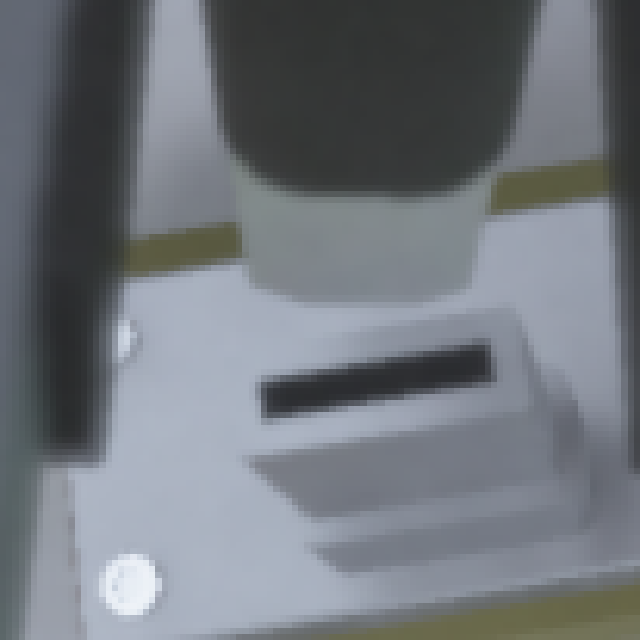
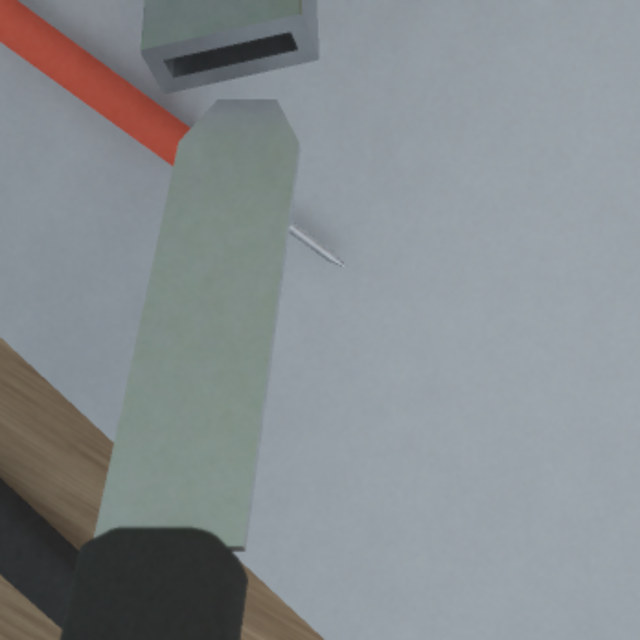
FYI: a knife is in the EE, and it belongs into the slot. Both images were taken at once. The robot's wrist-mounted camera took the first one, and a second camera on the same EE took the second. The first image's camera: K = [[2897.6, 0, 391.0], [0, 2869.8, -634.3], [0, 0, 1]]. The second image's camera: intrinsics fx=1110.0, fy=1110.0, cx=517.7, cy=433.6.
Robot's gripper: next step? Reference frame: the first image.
Swing the knife's back end 7° to the left, pivoting on its tip. Roll it 9° anticlockwise, as seen from its back end. Move the knife 1.0 mm to the right and 5.2 mm toward the bottom of the picture. Then push it straight in.
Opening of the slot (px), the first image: (376, 381)
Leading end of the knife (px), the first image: (358, 300)
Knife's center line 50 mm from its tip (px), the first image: (364, 134)
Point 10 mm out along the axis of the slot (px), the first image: (360, 359)
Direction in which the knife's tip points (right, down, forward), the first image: [-0.02, 0.48, 0.88]
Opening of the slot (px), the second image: (231, 55)
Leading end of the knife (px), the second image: (247, 101)
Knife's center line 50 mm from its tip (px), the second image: (190, 426)
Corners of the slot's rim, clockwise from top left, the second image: (163, 60), (290, 31), (298, 49), (172, 78)
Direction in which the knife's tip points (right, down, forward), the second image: [0.00, -0.86, 0.51]
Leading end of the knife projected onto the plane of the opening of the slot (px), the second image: (247, 86)
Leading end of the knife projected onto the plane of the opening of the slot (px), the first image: (363, 307)

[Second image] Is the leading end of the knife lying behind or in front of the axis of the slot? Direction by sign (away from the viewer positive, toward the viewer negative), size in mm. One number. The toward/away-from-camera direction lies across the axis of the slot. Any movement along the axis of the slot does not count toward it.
4.8

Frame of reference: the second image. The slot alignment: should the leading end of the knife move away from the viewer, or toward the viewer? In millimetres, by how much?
Toward, 4.8 mm

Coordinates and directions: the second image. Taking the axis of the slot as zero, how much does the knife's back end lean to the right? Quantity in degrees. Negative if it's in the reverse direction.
-7

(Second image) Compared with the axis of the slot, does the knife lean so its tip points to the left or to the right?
Right
